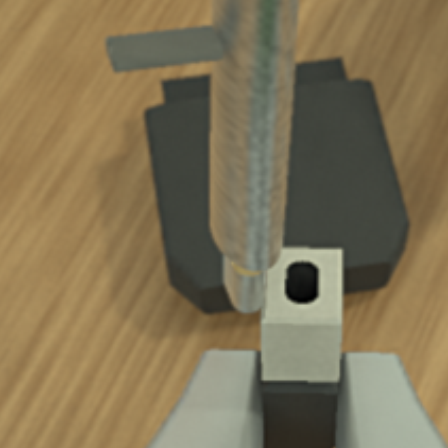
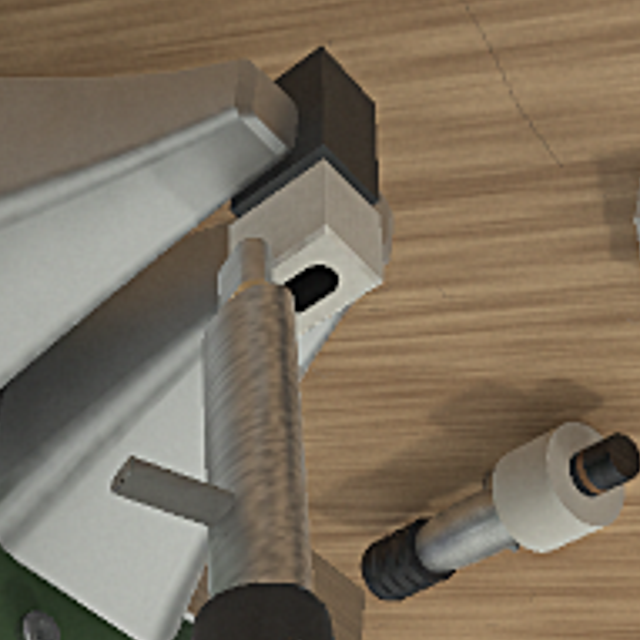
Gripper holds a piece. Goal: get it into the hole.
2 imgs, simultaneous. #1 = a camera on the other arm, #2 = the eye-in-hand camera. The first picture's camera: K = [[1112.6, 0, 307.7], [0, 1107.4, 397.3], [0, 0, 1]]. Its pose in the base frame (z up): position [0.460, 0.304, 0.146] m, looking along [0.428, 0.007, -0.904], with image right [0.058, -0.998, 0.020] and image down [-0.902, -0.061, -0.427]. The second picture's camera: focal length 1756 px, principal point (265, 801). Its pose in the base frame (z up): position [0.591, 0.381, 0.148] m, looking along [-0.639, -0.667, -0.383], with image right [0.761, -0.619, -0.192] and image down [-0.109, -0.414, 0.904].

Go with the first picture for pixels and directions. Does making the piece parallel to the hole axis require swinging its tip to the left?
No
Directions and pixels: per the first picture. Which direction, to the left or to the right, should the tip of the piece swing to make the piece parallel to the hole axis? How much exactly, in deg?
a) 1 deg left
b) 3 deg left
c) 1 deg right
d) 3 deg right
d
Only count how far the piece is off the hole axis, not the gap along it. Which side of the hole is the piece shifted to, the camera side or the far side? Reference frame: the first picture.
The camera side, 1.5 mm.
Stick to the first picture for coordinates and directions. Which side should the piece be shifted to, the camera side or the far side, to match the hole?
The far side, 1.5 mm.
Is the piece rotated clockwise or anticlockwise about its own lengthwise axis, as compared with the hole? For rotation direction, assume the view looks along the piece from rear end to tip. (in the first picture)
Anticlockwise
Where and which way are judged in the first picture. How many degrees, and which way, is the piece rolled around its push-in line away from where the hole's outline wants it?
19° counterclockwise.
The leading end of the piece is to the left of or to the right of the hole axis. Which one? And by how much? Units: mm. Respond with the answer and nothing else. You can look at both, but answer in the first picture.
5.2 mm left
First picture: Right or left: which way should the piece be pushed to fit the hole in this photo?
It should be pushed to the right.
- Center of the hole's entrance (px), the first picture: (302, 282)
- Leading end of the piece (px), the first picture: (243, 292)
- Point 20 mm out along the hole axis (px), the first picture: (306, 91)
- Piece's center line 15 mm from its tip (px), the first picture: (248, 154)
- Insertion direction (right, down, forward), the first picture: [-0.02, 0.64, 0.77]
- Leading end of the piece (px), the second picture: (244, 262)
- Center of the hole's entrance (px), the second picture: (305, 289)
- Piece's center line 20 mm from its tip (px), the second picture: (254, 464)
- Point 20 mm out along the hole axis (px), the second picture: (308, 483)
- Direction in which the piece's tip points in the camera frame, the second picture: [-0.04, -0.86, 0.51]
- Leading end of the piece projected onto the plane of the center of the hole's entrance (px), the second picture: (244, 260)
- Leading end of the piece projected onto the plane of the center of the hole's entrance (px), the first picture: (243, 294)
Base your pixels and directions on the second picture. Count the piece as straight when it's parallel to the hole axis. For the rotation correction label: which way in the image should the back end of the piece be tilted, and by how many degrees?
Left, 2°
